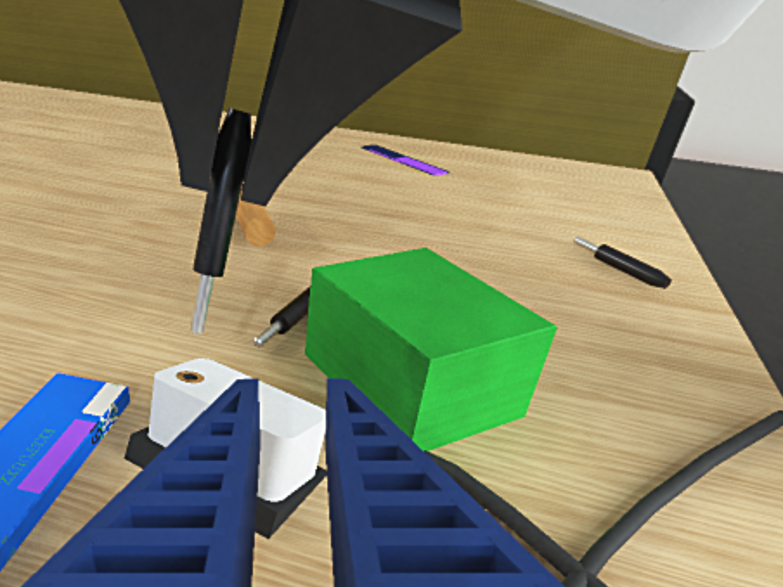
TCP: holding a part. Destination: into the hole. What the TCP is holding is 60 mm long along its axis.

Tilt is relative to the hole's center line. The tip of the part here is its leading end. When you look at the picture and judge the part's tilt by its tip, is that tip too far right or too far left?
The tip is too far left.
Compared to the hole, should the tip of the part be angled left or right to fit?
Right.
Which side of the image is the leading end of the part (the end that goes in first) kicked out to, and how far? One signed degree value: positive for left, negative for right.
3°
